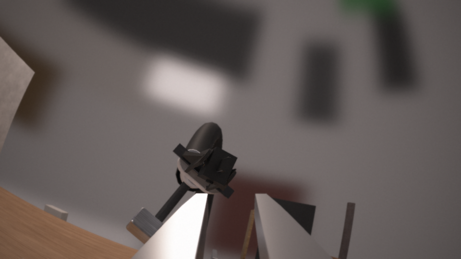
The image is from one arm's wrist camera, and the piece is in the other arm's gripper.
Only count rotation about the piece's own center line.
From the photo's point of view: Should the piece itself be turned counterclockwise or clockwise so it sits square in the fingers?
Clockwise
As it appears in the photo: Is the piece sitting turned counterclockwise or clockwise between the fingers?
Counterclockwise
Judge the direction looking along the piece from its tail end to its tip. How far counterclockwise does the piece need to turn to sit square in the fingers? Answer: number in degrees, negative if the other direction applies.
+13
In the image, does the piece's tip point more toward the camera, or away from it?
Toward
